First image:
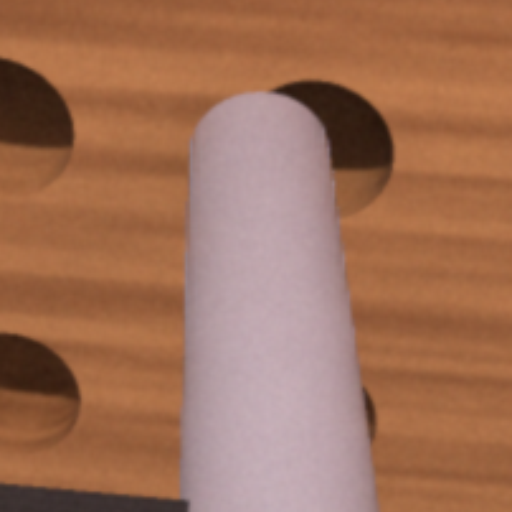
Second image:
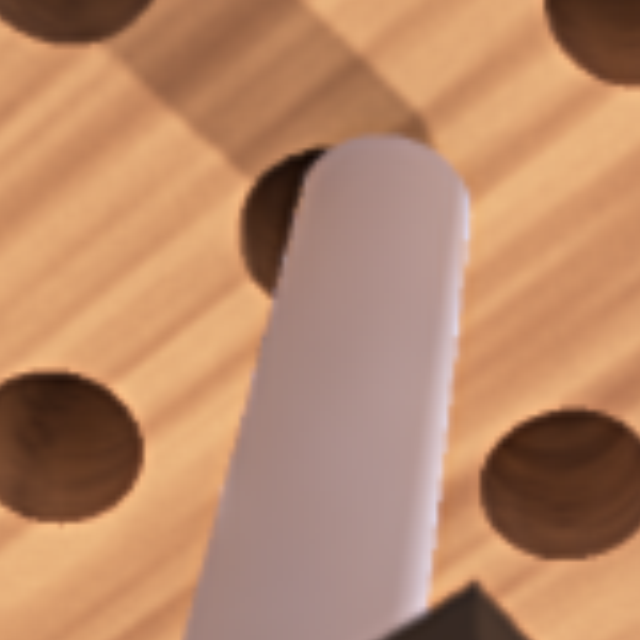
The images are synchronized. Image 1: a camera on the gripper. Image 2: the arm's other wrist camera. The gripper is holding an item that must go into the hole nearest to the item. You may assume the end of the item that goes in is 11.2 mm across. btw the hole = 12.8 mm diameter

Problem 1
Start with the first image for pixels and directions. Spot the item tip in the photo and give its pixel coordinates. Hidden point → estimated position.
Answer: (258, 150)
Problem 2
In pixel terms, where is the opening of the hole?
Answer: (314, 152)
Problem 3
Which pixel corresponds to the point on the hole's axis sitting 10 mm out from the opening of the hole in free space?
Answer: (302, 214)
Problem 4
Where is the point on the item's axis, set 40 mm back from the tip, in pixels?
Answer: (276, 470)
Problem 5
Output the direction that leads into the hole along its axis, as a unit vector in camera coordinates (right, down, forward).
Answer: [0.08, -0.41, 0.91]
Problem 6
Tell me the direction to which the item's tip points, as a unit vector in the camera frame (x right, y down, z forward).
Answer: [-0.06, -0.42, 0.90]
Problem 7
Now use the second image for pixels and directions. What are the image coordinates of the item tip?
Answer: (386, 203)
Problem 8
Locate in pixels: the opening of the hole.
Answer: (332, 234)
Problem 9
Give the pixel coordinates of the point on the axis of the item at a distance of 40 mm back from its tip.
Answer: (310, 605)
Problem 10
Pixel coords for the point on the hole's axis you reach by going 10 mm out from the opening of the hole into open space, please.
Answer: (331, 302)
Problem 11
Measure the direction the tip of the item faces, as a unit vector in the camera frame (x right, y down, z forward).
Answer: [0.14, -0.52, 0.84]
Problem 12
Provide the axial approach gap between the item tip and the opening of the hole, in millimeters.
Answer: 0.9 mm
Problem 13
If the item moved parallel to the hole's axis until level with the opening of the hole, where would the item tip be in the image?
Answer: (385, 198)
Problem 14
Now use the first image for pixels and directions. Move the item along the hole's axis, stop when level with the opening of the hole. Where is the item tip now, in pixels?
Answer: (260, 145)
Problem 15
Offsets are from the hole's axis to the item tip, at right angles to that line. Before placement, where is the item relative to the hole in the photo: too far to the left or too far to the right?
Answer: It's too far to the left.
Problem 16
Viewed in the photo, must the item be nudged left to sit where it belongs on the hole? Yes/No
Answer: No
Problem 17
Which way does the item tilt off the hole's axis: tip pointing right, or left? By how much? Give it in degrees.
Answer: Left, 8°
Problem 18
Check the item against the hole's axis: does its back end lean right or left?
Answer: Right
